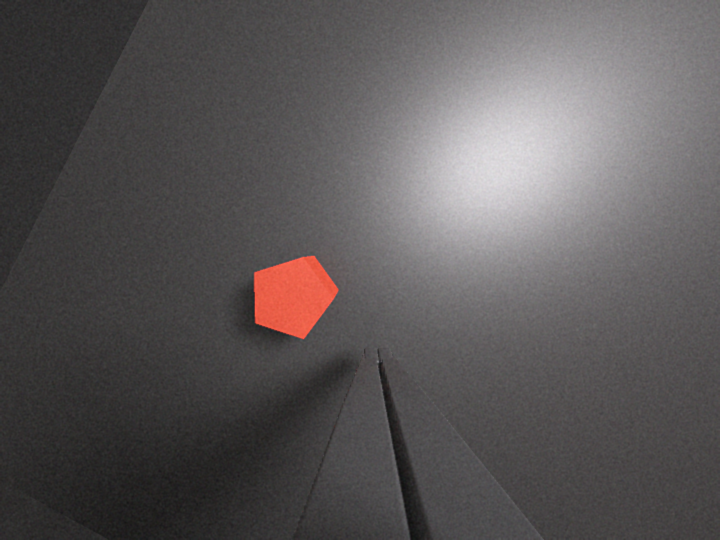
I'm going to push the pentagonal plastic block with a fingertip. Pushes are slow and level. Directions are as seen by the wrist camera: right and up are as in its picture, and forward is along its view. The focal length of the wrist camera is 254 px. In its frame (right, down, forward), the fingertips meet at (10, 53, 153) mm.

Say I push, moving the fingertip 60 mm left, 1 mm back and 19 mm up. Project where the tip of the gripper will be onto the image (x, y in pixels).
(276, 326)

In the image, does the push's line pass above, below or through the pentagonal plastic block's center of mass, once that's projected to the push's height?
Below it

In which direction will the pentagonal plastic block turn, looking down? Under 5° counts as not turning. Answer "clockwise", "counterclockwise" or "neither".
clockwise

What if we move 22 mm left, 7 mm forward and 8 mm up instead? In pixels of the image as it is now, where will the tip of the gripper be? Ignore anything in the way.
(341, 342)

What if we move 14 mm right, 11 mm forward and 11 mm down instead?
(397, 368)

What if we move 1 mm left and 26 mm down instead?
(375, 400)

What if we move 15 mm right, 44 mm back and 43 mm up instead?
(418, 292)

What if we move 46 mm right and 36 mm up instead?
(452, 298)
